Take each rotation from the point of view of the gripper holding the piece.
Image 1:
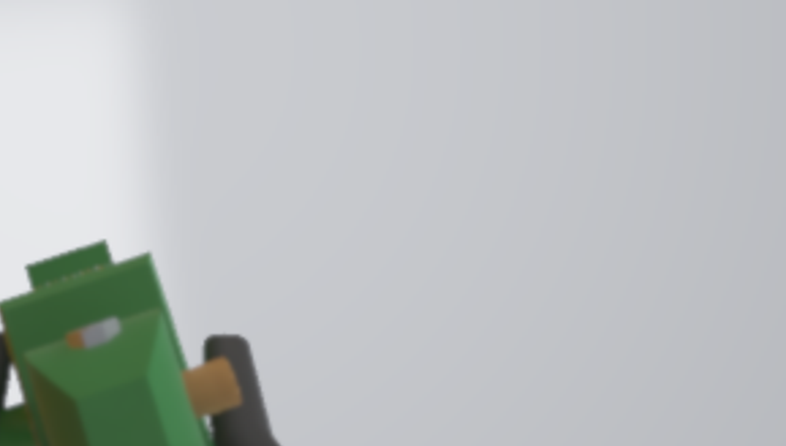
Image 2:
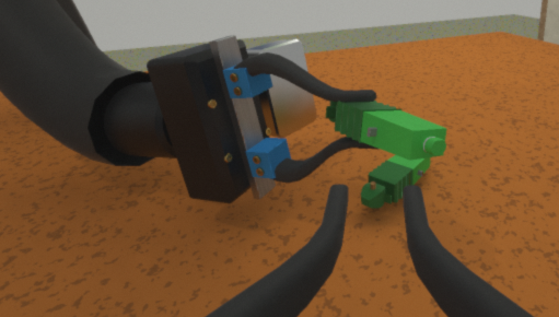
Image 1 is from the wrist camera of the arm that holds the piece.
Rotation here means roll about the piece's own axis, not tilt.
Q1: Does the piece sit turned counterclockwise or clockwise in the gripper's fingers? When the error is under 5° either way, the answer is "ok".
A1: counterclockwise

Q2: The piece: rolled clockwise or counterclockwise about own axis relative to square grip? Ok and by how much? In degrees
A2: counterclockwise, 19°

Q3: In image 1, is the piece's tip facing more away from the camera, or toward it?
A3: away
